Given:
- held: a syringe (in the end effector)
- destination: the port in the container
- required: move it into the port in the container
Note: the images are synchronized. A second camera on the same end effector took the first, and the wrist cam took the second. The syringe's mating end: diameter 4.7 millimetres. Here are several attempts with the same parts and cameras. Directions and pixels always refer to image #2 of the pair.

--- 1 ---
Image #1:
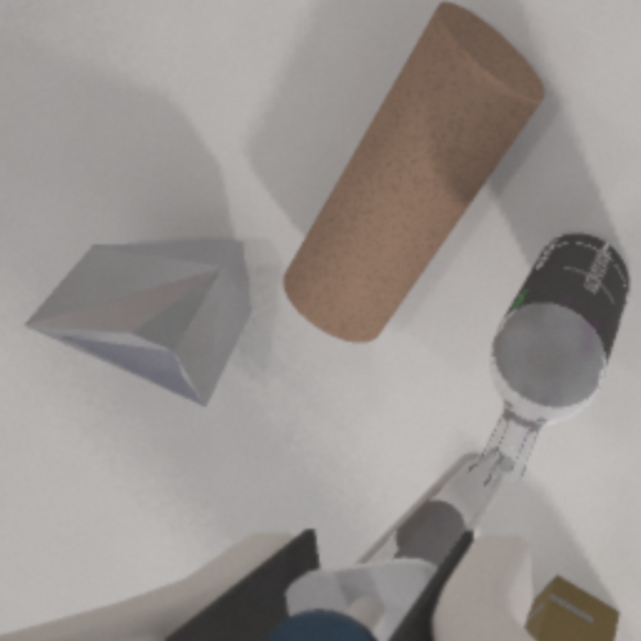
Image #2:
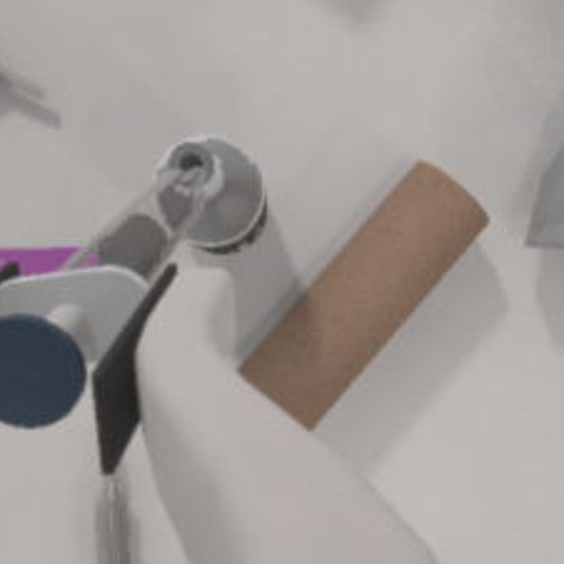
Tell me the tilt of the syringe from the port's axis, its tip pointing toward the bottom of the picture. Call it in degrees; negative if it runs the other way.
-20
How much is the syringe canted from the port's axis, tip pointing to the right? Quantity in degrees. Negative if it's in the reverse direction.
5
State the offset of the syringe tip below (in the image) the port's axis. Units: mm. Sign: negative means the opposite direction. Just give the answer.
2.3
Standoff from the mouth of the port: 0.8 mm

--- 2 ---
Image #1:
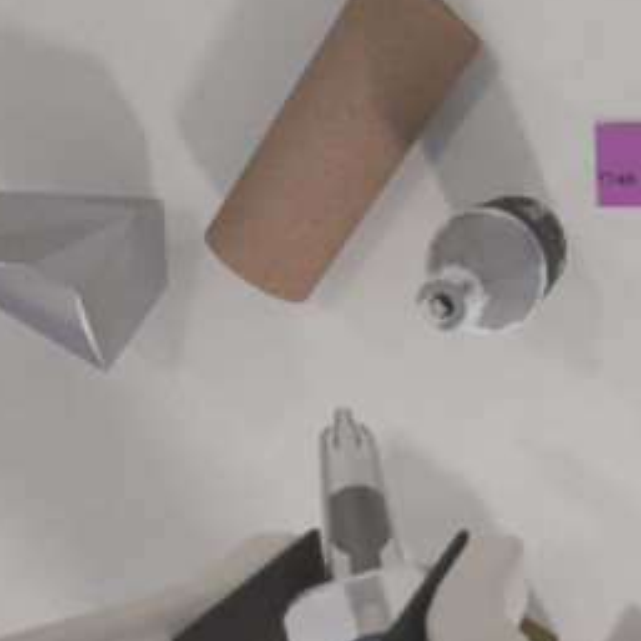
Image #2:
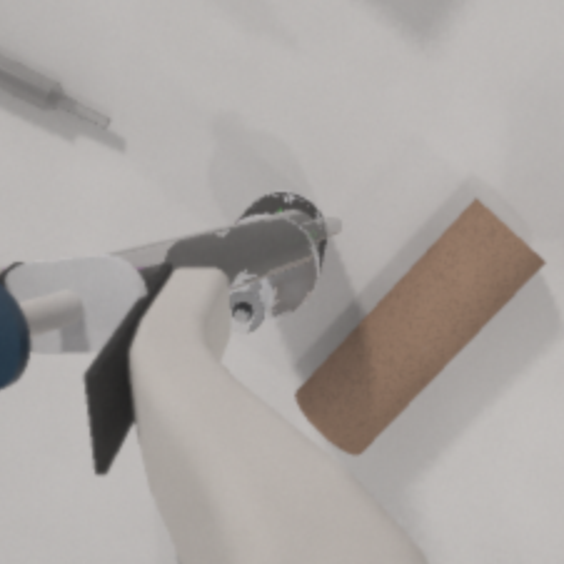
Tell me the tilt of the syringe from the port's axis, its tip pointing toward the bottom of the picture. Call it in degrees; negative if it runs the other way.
2
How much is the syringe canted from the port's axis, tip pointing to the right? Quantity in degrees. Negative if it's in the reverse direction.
21
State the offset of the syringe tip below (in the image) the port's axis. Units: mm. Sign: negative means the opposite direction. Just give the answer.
-20.9
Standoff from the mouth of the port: 6.5 mm

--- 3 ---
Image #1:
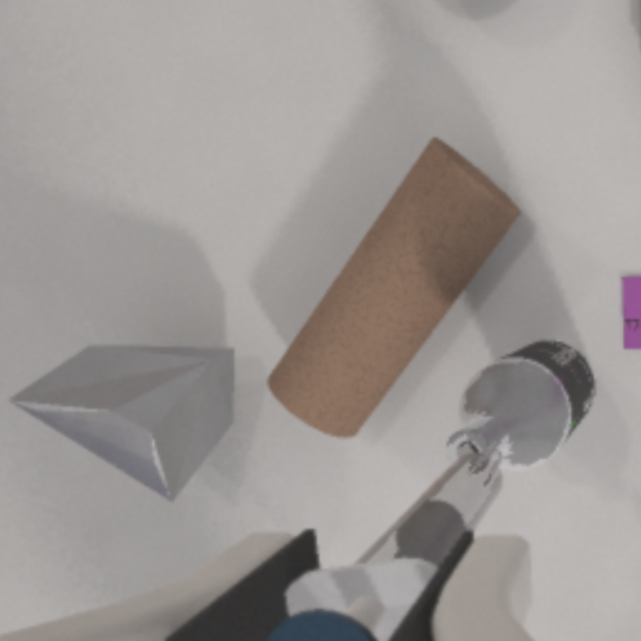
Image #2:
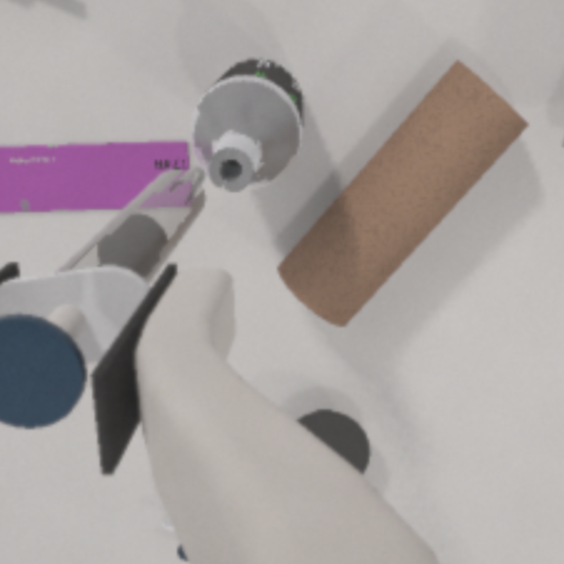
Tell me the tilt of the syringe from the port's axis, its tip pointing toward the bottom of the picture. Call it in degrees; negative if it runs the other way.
0
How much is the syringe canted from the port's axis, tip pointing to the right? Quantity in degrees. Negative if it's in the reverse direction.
3
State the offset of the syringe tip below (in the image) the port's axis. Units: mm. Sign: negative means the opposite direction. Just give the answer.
0.1
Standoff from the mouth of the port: 3.7 mm

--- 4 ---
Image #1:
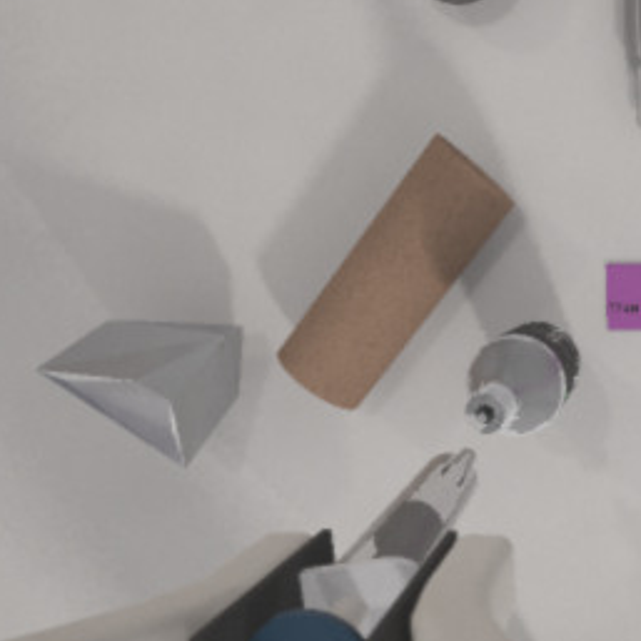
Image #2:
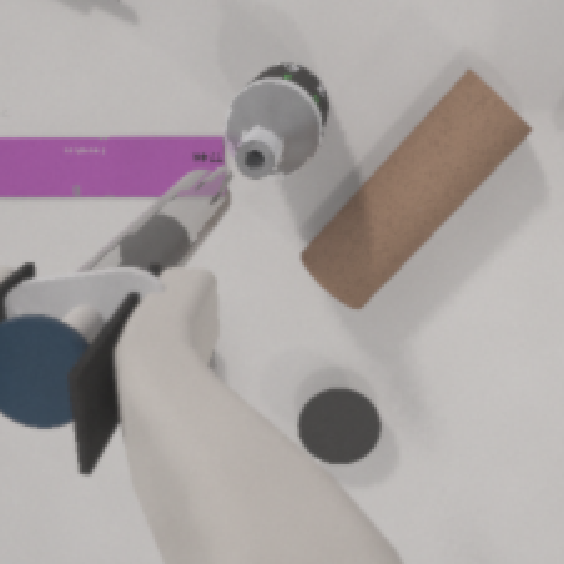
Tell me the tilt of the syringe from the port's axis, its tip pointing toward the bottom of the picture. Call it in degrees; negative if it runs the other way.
0
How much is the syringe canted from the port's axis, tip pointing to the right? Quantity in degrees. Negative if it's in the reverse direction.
3
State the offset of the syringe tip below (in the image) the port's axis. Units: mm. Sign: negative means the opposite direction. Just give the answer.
-3.2
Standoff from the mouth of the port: 32.9 mm

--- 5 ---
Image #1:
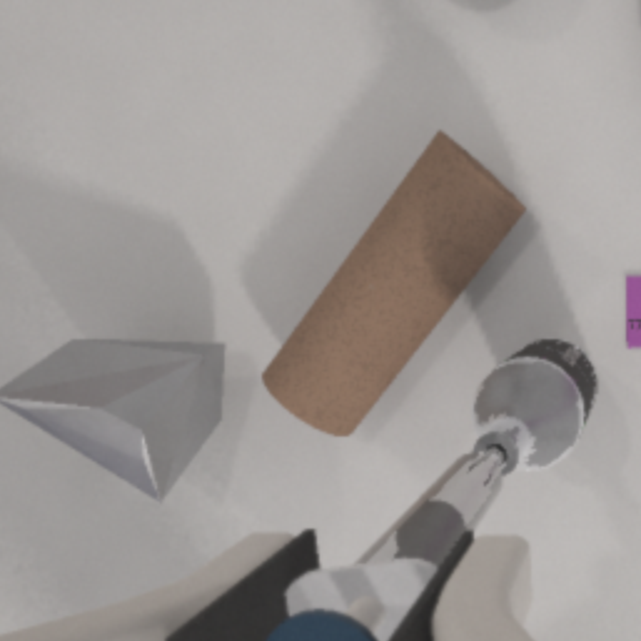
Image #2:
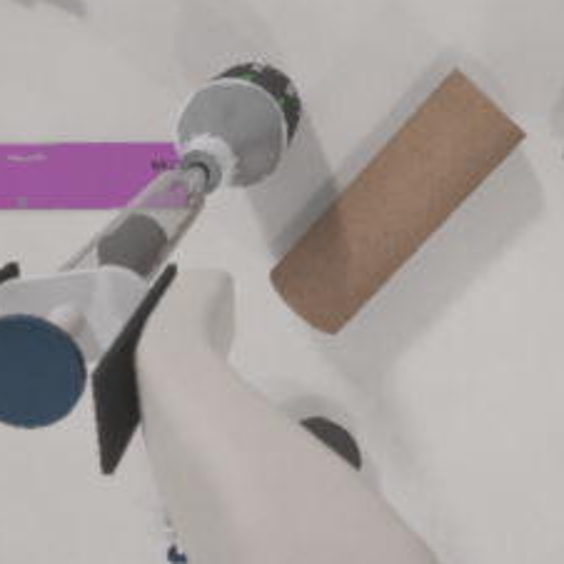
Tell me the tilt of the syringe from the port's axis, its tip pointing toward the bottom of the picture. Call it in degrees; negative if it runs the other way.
0
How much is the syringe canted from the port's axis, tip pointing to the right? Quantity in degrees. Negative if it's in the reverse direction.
0
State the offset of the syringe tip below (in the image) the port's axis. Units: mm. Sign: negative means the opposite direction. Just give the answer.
0.0
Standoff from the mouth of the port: 1.5 mm

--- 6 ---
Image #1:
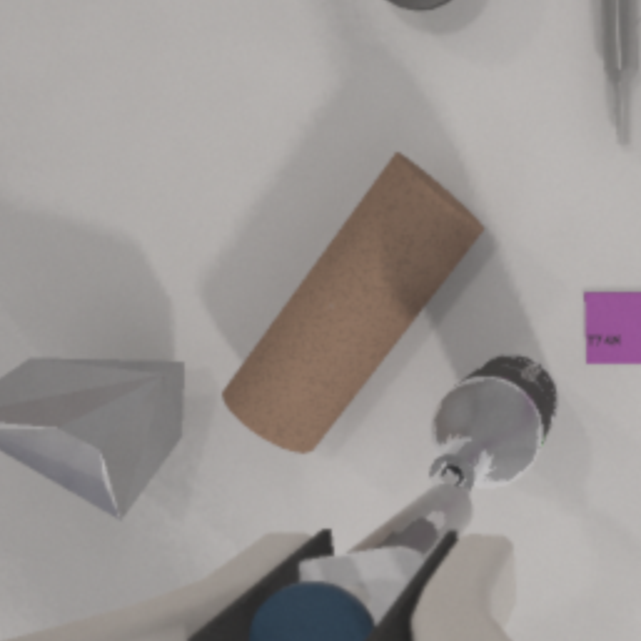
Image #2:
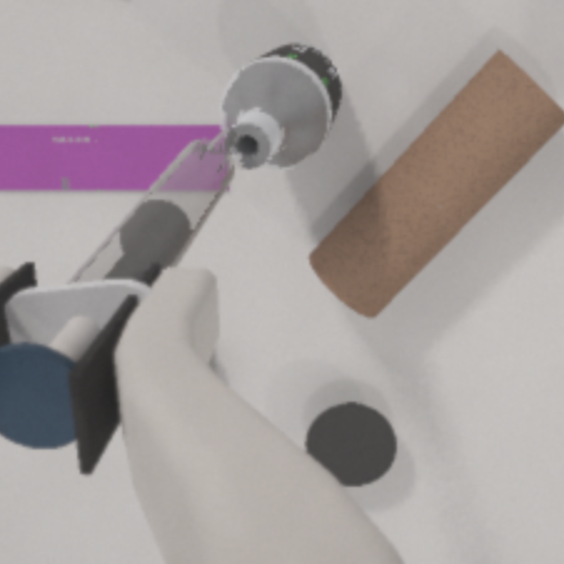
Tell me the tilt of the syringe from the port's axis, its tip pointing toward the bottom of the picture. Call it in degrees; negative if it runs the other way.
-7
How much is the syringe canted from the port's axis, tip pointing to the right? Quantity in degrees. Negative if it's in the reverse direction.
2
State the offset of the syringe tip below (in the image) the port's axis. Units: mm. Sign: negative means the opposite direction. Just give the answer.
-2.9
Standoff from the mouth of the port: 4.8 mm
